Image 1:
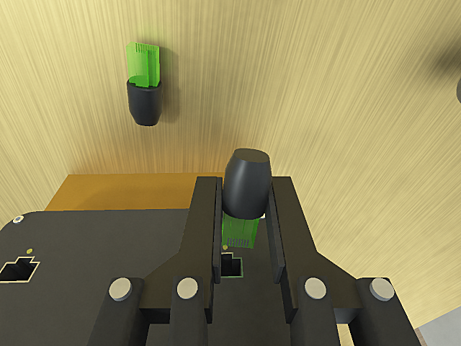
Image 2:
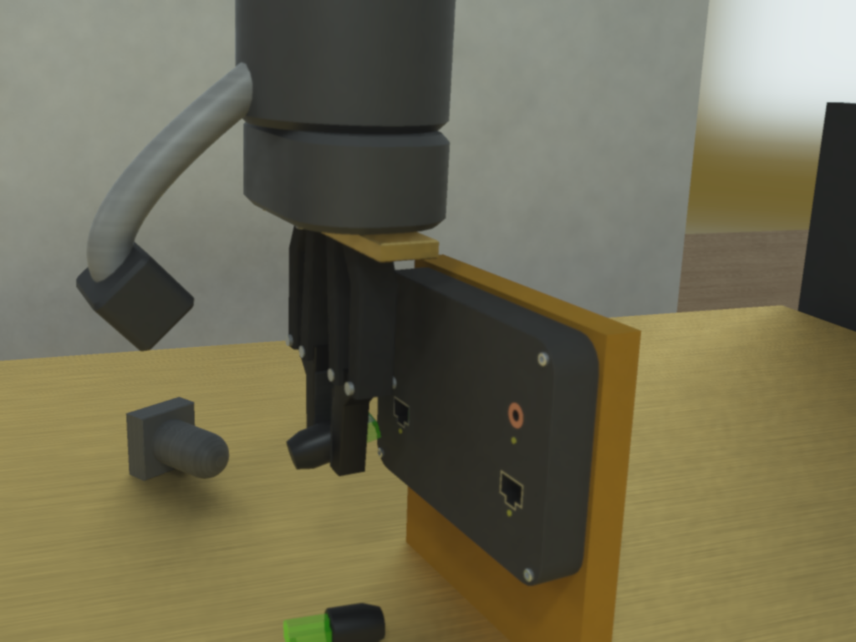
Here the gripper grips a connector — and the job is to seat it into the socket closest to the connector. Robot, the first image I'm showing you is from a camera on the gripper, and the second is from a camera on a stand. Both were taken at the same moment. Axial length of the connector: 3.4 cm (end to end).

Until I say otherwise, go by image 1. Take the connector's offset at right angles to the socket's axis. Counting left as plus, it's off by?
-4.1 mm
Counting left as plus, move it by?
4.1 mm
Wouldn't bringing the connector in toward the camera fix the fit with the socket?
Yes
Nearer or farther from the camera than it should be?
farther
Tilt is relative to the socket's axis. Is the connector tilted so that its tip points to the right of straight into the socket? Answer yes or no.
no
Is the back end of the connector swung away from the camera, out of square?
Yes
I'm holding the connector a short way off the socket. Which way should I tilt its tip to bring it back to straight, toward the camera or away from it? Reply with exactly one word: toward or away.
away
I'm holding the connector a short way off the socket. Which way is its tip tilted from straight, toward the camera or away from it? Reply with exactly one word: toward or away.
toward
